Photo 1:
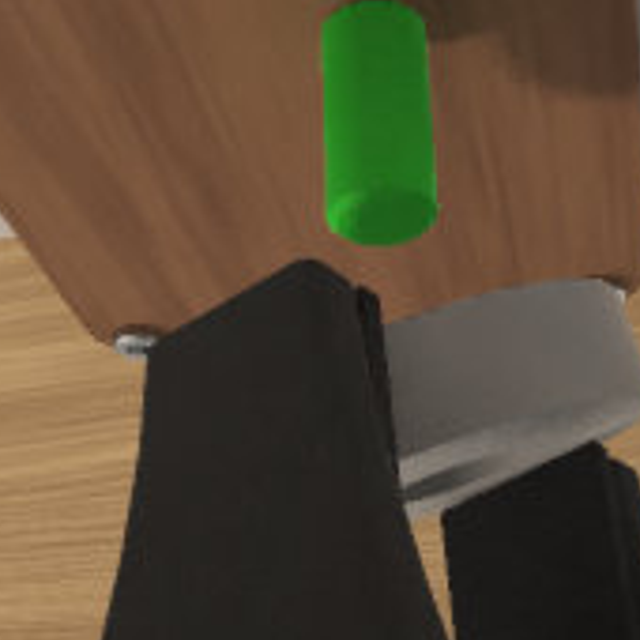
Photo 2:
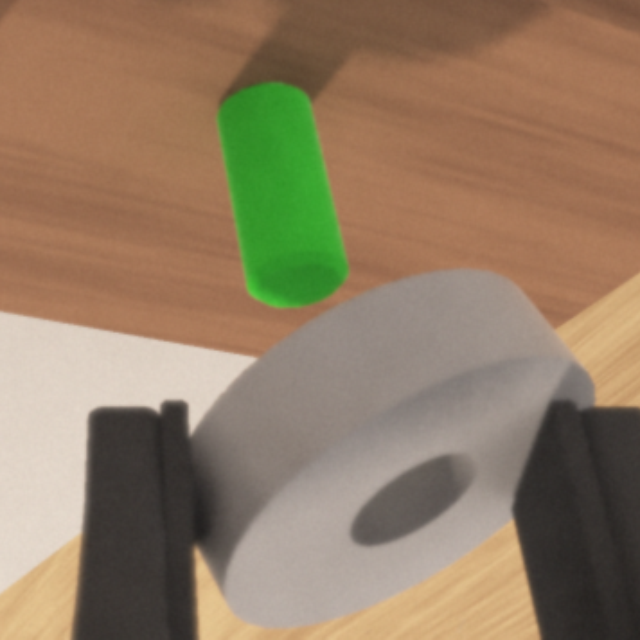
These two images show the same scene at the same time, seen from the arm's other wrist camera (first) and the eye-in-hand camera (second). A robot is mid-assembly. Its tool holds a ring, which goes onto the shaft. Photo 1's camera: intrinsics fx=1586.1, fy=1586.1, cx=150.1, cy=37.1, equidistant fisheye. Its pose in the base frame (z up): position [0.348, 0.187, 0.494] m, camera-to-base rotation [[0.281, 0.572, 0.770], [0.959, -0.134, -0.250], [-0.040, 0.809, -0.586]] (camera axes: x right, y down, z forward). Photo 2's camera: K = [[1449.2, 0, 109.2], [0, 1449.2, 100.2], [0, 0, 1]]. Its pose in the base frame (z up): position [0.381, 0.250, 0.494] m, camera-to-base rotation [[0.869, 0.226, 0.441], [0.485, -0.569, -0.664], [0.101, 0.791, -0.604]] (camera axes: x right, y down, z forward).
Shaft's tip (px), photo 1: (382, 224)
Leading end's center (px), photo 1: (414, 369)
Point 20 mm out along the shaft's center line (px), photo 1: (391, 486)
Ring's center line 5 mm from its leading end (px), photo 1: (437, 436)
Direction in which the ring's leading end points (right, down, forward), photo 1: [-0.27, -0.85, 0.45]
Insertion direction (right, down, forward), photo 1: [0.04, -0.81, 0.59]
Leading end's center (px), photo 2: (353, 409)
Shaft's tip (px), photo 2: (299, 286)
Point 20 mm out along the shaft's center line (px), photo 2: (350, 534)
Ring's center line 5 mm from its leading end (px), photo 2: (390, 463)
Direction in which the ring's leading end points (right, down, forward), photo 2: [-0.41, -0.64, 0.65]
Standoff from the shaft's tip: 11.0 mm
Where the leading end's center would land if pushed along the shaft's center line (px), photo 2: (325, 279)
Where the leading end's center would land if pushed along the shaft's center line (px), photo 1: (407, 230)
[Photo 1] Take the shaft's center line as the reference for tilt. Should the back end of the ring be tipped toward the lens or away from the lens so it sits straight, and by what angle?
Toward the lens, 10.7°
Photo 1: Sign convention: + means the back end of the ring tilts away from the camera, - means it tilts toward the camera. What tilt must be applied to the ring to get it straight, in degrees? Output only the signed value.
-10.7
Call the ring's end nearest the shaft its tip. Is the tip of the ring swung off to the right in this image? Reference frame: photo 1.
No.
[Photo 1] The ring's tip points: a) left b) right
a
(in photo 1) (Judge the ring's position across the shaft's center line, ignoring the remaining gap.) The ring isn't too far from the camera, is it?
Yes, it is.
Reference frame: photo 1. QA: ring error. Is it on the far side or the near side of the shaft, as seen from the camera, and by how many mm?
Far side, 1.1 mm
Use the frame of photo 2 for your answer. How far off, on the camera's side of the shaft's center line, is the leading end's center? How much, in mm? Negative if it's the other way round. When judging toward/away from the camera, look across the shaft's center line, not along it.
0.3
